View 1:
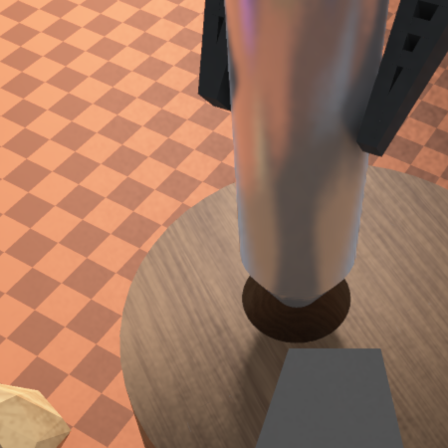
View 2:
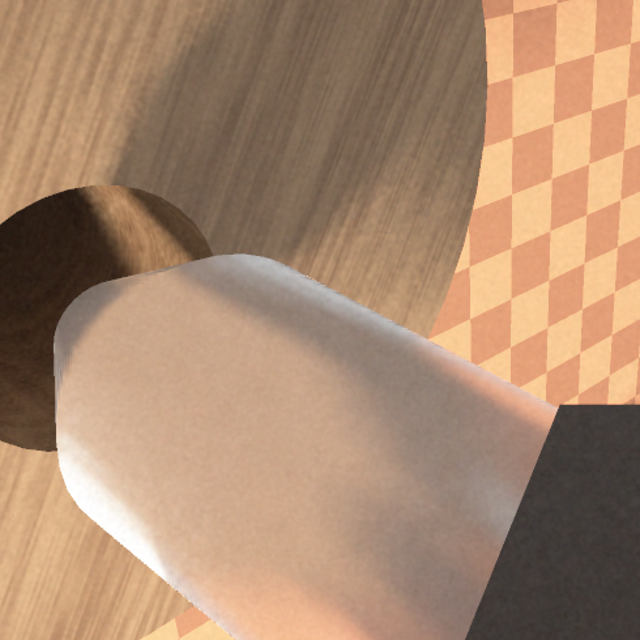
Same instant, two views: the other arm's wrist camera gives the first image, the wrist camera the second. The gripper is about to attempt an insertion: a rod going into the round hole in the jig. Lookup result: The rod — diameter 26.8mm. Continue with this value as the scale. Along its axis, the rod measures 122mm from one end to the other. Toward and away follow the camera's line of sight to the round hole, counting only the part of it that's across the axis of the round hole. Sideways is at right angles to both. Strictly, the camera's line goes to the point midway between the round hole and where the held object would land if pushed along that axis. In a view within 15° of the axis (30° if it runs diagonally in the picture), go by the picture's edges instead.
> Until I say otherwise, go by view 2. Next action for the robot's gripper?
It's lined up and straight, so push it straight in.
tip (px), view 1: (296, 289)
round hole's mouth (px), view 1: (296, 296)
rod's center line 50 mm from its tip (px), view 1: (302, 138)
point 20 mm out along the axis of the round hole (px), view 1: (298, 246)
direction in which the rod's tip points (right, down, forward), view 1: [-0.06, 0.63, 0.78]
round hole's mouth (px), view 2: (93, 322)
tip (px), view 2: (112, 334)
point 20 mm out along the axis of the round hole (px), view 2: (215, 403)
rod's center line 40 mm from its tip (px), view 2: (396, 523)
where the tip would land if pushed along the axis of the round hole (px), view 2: (93, 322)
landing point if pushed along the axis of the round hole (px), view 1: (296, 296)
